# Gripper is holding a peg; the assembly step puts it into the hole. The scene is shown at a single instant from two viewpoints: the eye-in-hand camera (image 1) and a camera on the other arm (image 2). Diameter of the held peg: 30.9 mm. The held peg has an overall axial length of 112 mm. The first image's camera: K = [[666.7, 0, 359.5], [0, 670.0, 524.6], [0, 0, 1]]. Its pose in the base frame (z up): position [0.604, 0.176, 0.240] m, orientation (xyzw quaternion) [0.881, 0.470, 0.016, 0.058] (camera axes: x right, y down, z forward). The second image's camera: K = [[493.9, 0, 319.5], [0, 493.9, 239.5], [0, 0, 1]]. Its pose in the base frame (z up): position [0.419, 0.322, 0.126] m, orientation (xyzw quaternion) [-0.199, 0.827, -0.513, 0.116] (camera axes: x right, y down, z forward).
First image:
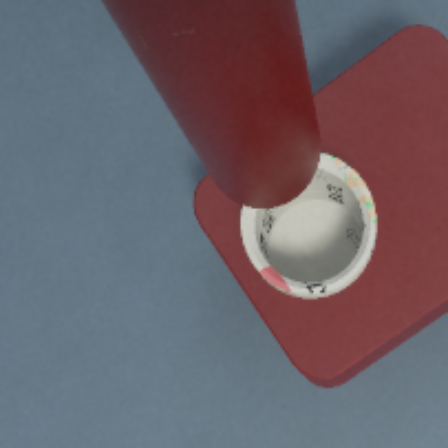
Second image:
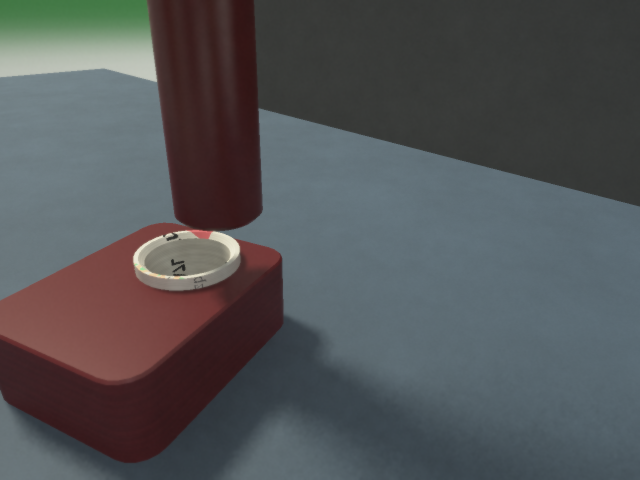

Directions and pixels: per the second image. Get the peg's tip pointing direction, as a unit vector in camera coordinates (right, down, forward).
[-0.01, 0.89, 0.45]

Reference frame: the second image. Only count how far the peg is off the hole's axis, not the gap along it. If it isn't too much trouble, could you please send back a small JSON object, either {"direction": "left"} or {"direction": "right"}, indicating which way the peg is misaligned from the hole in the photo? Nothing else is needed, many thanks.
{"direction": "right"}

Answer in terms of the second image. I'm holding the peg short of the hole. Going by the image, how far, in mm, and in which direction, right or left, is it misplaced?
12.9 mm, right

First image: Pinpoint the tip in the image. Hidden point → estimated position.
(263, 150)

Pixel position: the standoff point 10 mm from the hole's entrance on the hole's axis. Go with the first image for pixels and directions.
(304, 212)

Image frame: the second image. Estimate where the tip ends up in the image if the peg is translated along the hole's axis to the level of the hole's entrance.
(223, 260)

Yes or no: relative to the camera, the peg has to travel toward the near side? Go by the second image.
No

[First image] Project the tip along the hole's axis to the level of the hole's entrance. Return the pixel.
(274, 177)

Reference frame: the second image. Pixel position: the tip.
(219, 215)

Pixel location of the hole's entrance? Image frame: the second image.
(187, 252)

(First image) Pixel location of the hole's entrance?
(308, 223)

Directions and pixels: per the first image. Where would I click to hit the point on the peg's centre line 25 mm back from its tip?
(244, 101)

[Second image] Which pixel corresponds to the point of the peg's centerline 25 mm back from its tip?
(213, 146)
